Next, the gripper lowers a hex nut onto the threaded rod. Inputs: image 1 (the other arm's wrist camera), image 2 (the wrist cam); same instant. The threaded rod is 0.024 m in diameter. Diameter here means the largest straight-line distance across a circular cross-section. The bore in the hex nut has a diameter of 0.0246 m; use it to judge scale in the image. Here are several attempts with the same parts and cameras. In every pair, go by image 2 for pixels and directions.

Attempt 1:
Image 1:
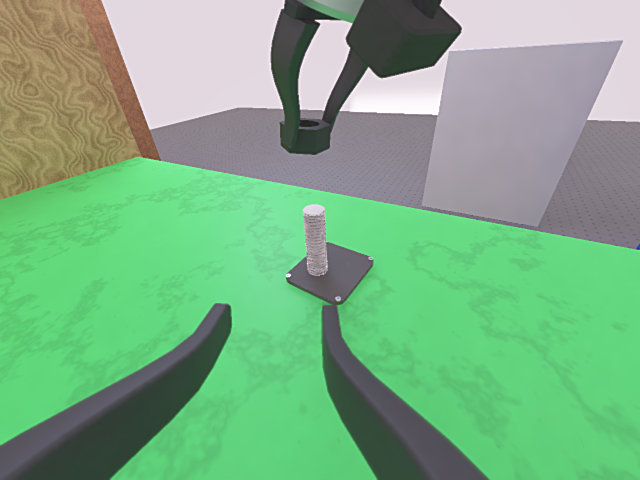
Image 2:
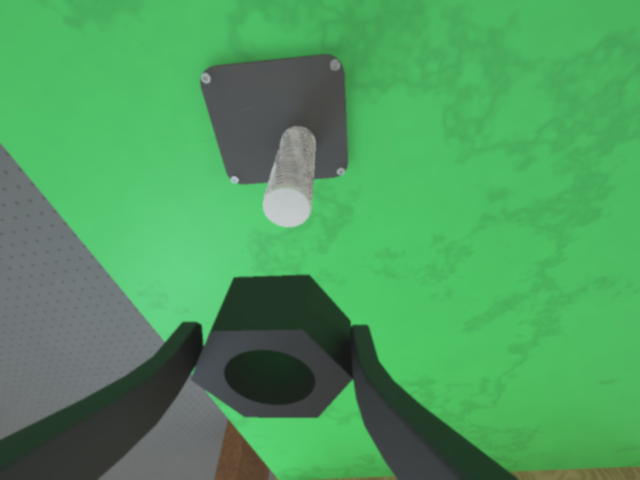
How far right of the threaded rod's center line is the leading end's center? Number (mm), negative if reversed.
5
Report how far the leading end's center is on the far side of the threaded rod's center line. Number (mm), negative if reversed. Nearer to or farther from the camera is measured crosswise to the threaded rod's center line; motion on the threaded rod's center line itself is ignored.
1

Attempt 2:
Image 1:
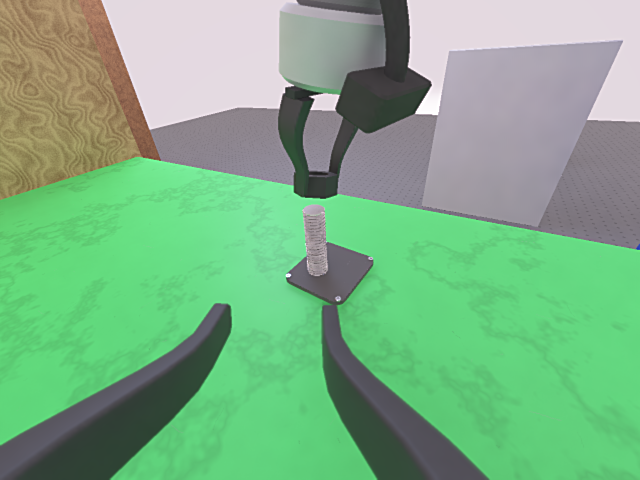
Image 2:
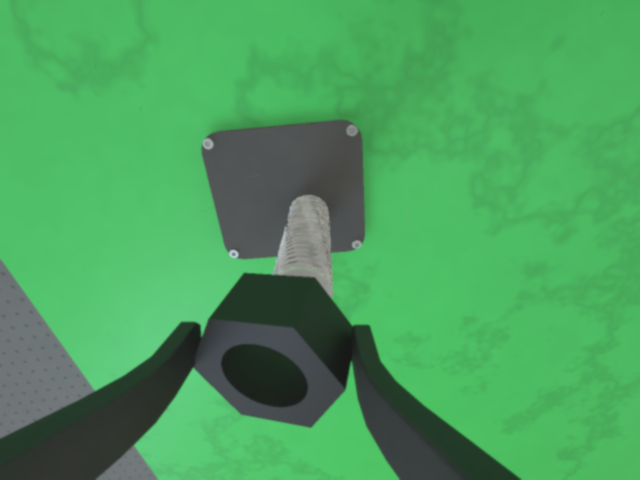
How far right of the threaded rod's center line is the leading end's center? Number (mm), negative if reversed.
-3
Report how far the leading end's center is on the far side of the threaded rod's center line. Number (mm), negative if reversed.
0

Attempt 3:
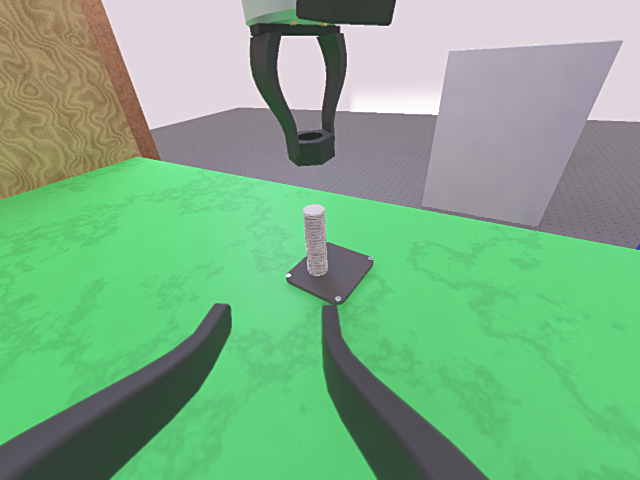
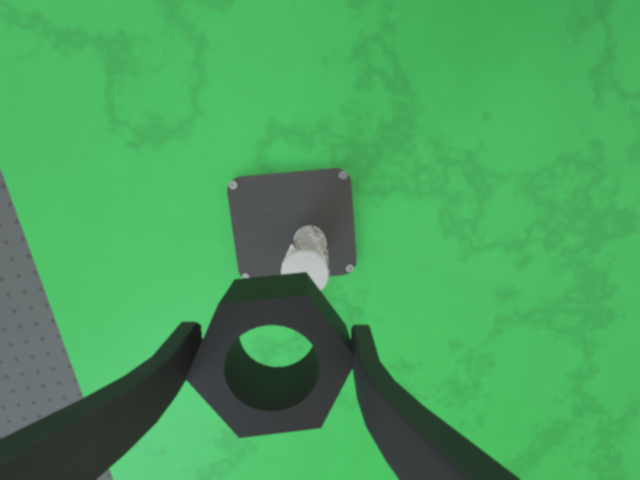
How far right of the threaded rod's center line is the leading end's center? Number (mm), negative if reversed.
-5
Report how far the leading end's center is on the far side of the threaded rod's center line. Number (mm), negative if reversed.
5

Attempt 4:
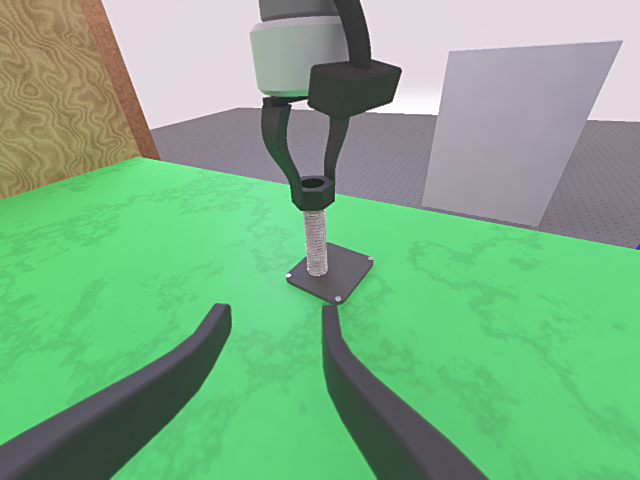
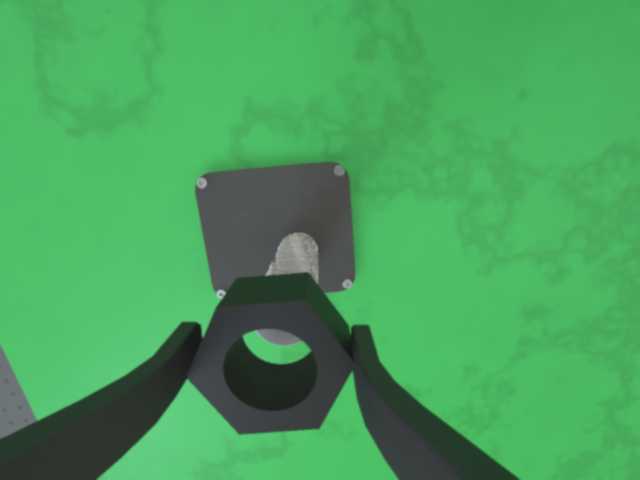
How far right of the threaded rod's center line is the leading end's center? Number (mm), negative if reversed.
0
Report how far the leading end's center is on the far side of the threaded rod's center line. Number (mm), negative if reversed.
0

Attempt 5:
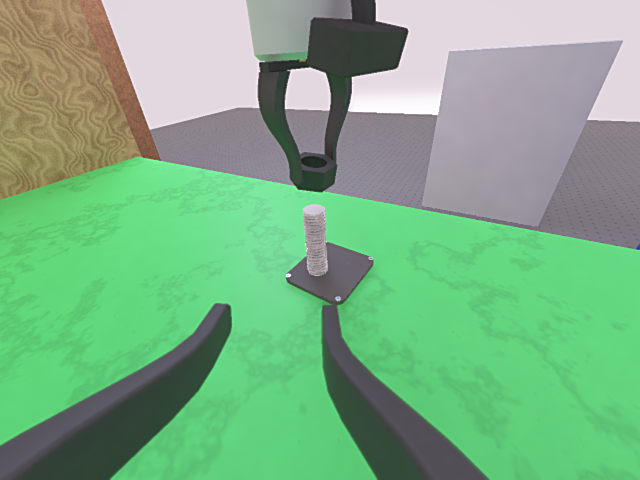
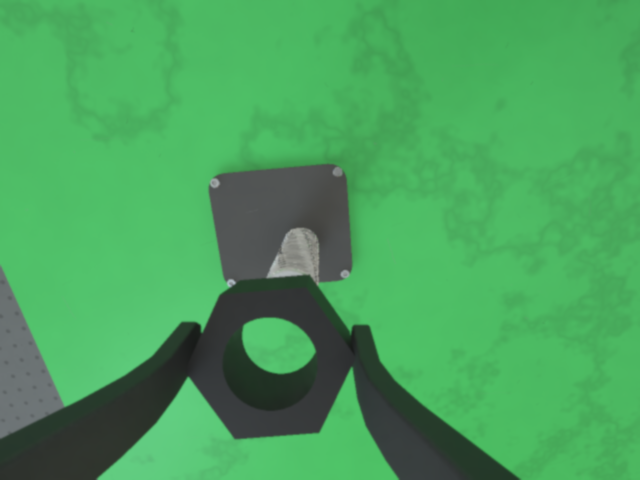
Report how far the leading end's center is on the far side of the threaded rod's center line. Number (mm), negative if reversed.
0
